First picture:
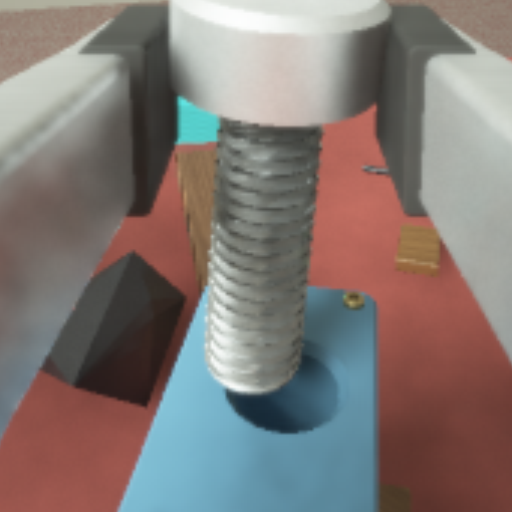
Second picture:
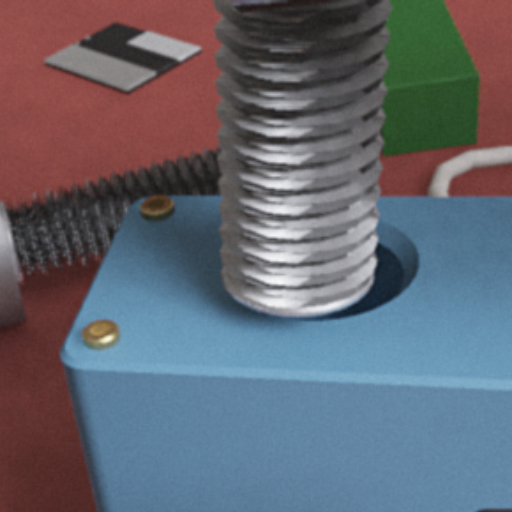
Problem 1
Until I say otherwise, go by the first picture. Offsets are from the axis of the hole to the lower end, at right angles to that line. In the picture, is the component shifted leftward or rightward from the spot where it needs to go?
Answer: It's shifted leftward.
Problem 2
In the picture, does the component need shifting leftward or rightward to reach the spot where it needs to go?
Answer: It needs shifting rightward.
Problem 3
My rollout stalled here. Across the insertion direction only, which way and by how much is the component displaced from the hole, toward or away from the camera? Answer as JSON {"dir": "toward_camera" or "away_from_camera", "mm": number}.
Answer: {"dir": "away_from_camera", "mm": 3.1}
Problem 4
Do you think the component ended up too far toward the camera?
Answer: No
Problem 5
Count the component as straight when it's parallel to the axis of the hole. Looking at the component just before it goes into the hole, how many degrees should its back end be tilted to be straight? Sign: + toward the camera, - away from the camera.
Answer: -4°
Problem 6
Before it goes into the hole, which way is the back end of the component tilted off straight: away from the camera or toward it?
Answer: The back end is tilted 4° toward the camera.
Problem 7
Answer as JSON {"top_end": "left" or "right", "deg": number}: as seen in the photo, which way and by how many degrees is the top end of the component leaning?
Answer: {"top_end": "right", "deg": 3}
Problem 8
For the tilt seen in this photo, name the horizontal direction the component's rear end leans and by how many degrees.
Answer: Right, 3°
